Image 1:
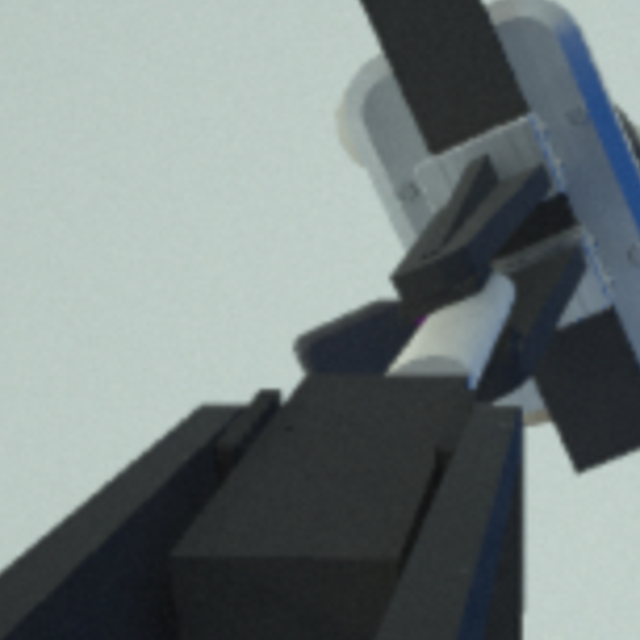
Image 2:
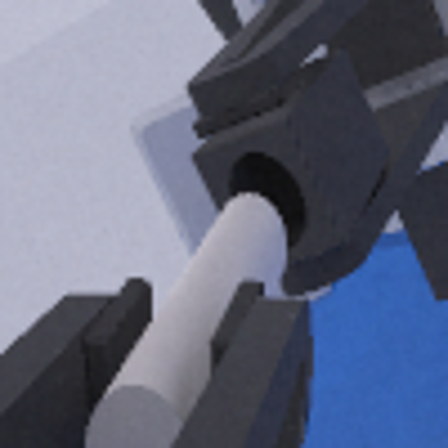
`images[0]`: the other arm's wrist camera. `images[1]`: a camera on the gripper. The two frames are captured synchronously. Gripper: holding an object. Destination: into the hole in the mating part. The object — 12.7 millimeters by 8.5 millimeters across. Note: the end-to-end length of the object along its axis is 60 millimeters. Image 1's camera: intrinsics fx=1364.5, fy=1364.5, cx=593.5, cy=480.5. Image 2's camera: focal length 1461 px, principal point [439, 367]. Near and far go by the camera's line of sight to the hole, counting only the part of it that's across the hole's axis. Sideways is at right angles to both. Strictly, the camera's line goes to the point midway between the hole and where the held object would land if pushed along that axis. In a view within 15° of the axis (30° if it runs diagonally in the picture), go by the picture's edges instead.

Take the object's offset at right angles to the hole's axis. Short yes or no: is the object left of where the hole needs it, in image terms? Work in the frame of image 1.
No

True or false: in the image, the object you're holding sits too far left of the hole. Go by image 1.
False

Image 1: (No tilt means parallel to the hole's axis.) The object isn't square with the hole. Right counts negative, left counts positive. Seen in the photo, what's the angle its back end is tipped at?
-2°

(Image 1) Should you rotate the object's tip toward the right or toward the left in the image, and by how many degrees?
Toward the right, 2°

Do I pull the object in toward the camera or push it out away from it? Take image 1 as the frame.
Push it out away from the camera, 1 mm.

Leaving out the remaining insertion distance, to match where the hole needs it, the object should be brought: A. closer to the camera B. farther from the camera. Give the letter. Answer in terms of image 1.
B

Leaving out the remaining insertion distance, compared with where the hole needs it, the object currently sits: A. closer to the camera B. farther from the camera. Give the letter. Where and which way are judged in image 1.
A

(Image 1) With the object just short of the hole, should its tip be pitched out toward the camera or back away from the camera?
Back away from the camera

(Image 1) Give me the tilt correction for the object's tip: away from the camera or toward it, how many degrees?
Away from the camera, 3°
